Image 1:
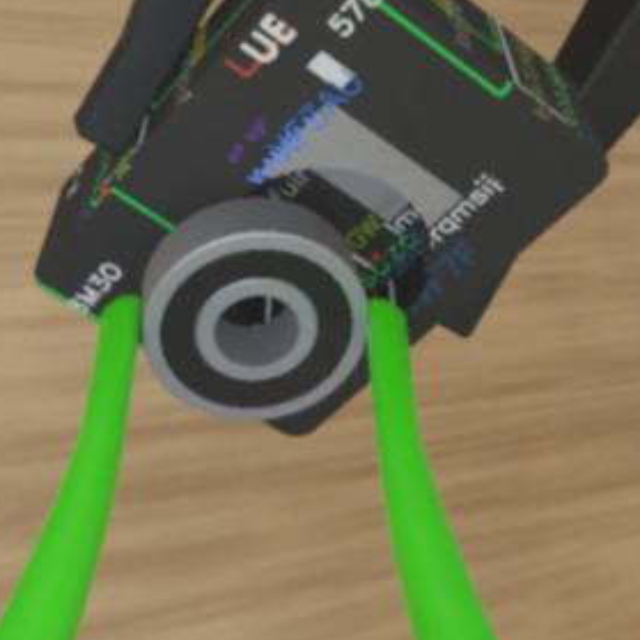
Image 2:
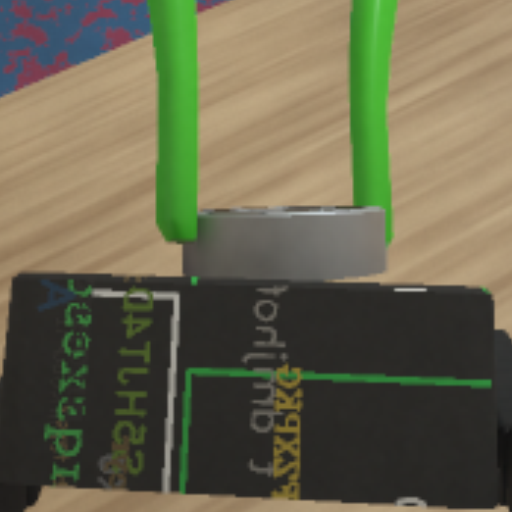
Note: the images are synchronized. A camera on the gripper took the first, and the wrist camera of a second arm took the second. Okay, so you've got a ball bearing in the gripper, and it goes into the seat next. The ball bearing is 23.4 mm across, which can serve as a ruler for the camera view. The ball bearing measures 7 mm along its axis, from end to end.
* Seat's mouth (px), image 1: [323, 258]
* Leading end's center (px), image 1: [250, 292]
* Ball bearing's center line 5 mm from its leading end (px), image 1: [255, 319]
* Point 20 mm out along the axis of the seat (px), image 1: [326, 391]
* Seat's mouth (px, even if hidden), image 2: [238, 292]
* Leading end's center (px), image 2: [284, 271]
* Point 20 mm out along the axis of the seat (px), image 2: [245, 111]
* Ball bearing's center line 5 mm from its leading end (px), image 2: [283, 227]
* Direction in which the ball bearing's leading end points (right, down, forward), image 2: [0.02, 0.99, -0.12]
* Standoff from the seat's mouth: 2.8 mm
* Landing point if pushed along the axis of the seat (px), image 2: [284, 296]
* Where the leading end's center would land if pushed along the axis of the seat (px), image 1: [251, 276]
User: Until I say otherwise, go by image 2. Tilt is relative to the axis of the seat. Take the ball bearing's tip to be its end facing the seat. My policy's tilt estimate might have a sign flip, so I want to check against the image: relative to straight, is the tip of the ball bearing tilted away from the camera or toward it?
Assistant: The tip is tilted away from the camera.
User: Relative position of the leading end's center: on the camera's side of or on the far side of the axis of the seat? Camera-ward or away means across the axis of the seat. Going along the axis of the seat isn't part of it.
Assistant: Far side
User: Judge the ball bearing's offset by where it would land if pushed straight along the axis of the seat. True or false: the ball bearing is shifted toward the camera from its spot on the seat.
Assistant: False
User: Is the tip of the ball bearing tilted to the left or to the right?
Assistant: The tip is tilted to the right.
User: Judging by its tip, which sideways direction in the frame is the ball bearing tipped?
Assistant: Right
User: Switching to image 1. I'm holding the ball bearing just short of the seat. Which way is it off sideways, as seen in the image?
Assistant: Left.
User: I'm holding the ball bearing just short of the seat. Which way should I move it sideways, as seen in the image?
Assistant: Right.
